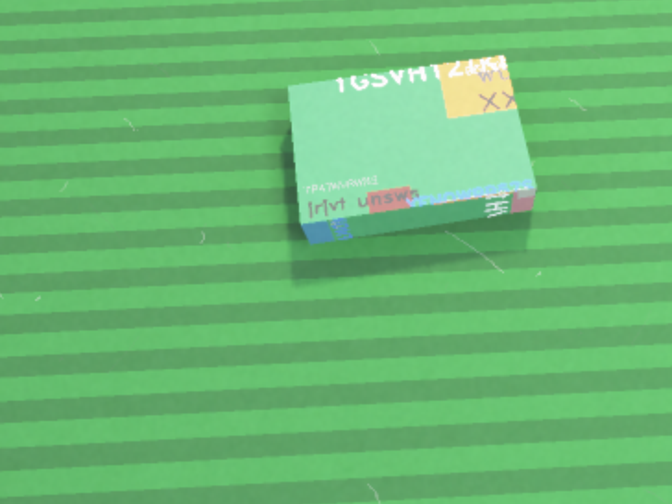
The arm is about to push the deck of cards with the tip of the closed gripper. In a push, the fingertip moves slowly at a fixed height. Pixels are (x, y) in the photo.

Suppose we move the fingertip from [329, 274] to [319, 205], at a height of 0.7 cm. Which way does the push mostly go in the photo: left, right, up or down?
up

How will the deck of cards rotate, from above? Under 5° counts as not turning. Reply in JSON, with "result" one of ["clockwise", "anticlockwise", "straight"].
{"result": "clockwise"}
